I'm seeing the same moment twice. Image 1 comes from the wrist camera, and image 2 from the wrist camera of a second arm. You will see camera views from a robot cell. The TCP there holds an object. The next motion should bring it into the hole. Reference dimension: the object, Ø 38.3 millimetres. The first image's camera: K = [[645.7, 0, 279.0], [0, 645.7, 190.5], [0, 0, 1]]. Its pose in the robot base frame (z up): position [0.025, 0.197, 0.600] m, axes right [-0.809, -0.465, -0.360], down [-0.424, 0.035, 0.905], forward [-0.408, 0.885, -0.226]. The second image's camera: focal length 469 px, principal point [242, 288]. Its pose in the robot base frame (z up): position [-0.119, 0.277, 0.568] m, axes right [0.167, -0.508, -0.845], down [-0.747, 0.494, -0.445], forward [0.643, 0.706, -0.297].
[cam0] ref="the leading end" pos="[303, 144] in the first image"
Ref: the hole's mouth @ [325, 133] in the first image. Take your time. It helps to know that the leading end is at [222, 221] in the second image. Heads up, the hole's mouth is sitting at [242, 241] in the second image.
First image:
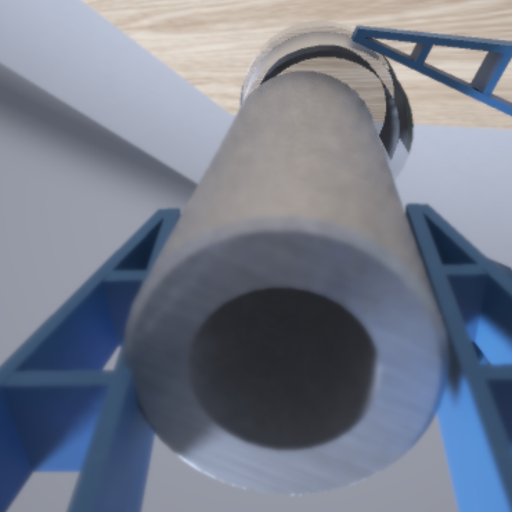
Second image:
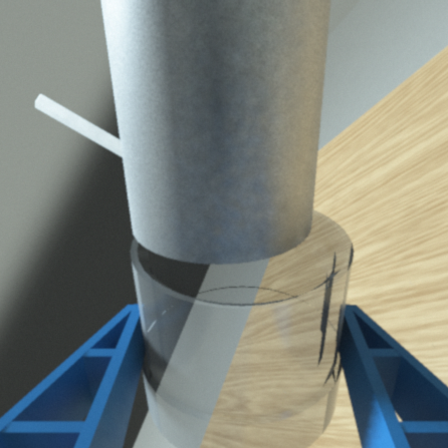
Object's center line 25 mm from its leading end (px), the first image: [301, 173]
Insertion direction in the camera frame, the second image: [0.00, 0.82, 0.58]
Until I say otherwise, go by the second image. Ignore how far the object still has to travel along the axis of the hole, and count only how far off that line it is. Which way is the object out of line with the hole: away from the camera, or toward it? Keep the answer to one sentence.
It is out of line away from the camera.
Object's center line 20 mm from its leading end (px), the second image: [220, 126]
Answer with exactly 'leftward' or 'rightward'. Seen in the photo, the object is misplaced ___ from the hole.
leftward
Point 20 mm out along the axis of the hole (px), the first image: [330, 156]
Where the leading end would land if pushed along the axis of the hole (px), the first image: [303, 141]
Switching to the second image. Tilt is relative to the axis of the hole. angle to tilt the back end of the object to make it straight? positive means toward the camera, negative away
+3°
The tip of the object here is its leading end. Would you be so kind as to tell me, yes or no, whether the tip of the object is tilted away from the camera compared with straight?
No
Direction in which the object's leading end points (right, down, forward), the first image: [0.06, -0.33, 0.94]
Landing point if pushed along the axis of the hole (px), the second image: [222, 231]
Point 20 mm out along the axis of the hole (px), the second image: [242, 148]
